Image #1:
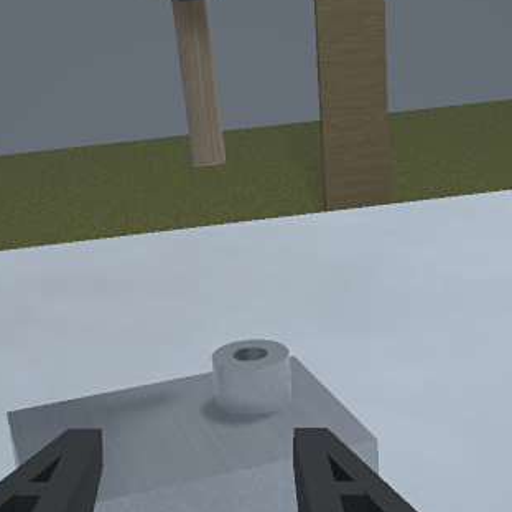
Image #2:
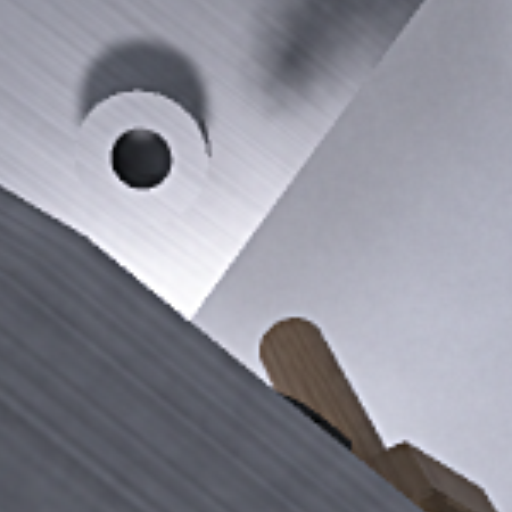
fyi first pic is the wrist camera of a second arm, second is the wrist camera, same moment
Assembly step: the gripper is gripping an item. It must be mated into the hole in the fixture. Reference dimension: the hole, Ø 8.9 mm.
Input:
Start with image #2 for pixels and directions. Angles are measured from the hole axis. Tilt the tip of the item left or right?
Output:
Right

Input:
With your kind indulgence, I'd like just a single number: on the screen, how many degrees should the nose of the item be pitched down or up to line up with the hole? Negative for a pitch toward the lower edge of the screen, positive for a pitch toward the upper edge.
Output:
-10°

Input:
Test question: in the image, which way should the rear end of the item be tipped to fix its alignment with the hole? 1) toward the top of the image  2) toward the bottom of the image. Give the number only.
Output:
1

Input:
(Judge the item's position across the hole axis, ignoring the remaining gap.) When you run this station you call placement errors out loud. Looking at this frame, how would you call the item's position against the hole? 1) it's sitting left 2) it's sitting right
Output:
2

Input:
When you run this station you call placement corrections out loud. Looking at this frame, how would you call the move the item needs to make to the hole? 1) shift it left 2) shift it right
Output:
1

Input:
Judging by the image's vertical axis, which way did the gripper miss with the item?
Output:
Down

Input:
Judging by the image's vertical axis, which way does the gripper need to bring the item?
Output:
Up

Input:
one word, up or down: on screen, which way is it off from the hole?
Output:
down
